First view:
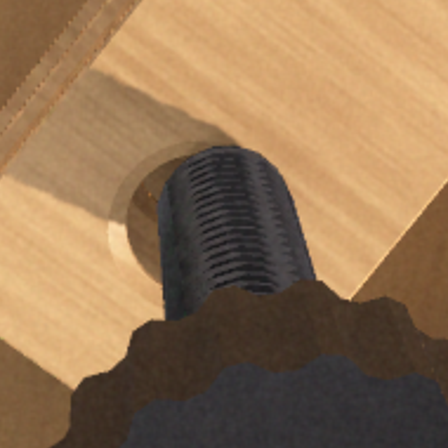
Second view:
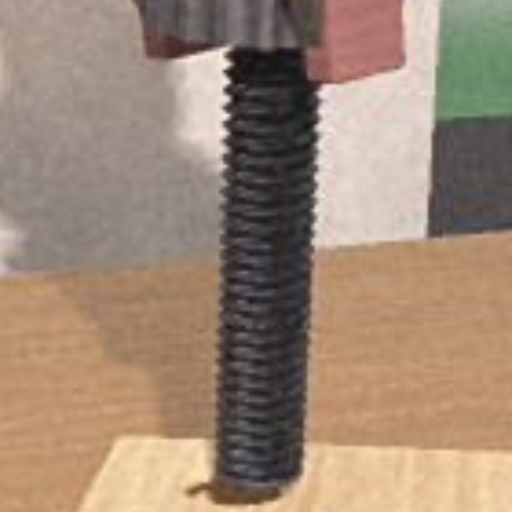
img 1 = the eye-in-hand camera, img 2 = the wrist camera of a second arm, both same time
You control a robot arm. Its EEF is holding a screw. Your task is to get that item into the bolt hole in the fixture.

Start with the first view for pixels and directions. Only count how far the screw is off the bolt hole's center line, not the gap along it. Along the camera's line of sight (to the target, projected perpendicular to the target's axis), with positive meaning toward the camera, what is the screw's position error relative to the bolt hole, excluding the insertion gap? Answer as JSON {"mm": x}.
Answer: {"mm": 3.1}
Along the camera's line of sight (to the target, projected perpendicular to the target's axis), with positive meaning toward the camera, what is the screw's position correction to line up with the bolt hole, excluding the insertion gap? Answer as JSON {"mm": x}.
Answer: {"mm": -3.1}
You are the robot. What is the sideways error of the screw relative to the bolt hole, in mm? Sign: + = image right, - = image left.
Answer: +3.1 mm
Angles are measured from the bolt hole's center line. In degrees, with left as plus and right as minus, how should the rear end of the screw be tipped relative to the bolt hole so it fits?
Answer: +3°
